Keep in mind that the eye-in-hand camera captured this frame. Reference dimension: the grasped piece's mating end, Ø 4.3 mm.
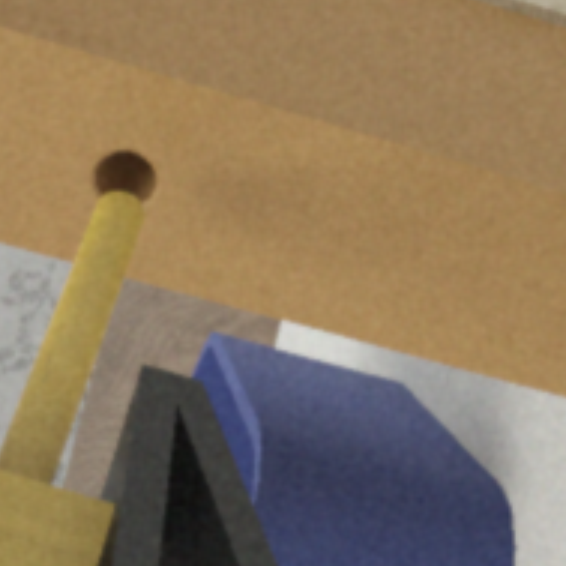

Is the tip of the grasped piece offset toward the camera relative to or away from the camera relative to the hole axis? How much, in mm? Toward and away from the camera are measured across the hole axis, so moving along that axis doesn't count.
Toward, 1 mm

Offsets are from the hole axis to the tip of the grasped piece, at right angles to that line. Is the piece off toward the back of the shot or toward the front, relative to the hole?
Toward the front

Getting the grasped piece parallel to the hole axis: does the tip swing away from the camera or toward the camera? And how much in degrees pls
Toward, 0.5°

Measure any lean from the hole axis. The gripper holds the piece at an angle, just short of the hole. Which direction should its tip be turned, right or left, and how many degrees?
Left, 4.5 degrees
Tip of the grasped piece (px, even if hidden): (120, 211)
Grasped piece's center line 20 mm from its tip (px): (76, 330)
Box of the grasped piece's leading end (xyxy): [101, 193, 140, 228]
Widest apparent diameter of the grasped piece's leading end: 40 px
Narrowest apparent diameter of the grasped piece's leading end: 34 px
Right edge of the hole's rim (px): (156, 187)
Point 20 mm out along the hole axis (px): (102, 297)
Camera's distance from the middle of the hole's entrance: 17.5 cm
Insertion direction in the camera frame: [0.00, -0.58, 0.82]
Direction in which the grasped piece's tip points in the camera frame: [0.07, -0.55, 0.83]

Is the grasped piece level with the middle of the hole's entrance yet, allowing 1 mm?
No
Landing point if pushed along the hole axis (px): (128, 173)
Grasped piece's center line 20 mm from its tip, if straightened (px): (96, 336)
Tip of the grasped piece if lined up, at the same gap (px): (118, 219)
